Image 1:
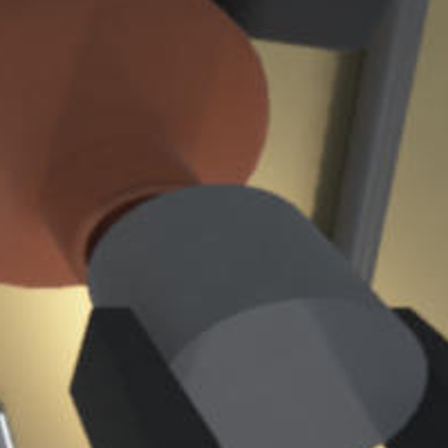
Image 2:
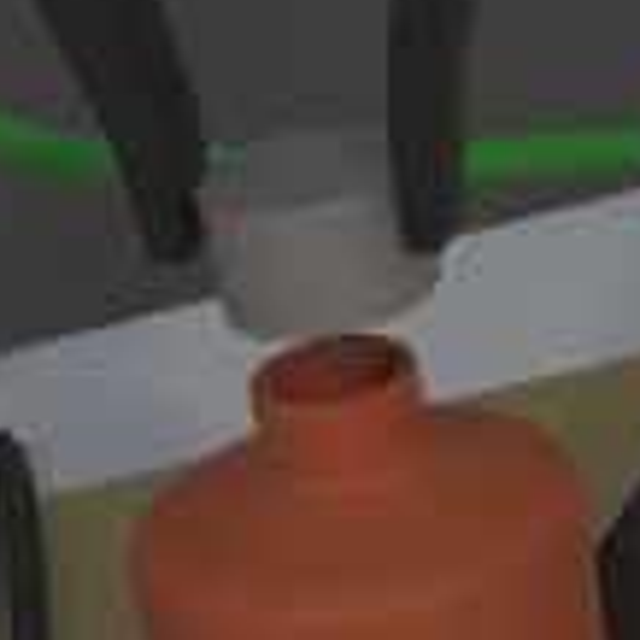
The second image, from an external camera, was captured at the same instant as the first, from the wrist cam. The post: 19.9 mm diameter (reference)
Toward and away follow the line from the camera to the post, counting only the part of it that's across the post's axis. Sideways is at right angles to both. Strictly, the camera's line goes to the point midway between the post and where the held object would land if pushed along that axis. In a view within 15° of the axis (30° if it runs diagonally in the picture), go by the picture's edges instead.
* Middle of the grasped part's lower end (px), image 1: (199, 269)
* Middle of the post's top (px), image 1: (149, 244)
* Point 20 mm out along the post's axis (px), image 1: (252, 382)
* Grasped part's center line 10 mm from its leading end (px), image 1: (249, 340)
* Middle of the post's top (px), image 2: (332, 370)
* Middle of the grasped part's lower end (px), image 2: (334, 294)
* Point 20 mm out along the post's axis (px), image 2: (305, 218)
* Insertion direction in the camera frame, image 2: [0.06, 0.91, 0.40]
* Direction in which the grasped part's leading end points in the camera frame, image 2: [0.12, 0.91, 0.39]
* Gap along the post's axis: 0.8 cm
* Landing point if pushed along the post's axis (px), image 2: (345, 355)
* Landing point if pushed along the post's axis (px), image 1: (160, 219)

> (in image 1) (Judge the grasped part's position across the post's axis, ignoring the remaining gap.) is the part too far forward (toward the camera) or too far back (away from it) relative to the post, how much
too far forward, 3 mm

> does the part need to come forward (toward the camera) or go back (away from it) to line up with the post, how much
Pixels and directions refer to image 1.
back, 3 mm

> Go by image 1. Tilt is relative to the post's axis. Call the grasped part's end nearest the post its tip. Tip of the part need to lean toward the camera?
Yes

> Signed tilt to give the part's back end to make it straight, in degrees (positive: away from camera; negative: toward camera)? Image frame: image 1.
+2°

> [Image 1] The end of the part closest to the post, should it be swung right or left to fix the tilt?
It should be swung left.

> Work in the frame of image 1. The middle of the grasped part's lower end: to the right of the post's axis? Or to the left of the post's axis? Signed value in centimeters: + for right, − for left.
0.3

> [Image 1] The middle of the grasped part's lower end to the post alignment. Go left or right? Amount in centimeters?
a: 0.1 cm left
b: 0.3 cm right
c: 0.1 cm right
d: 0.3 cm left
d

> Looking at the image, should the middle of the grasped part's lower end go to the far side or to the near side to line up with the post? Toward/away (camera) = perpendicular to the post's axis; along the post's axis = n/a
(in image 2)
Near side

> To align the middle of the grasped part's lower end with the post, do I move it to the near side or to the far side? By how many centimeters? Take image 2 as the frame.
Near side, 0.4 cm

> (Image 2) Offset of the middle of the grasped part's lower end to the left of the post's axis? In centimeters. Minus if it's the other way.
-0.2

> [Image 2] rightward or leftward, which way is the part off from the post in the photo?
rightward
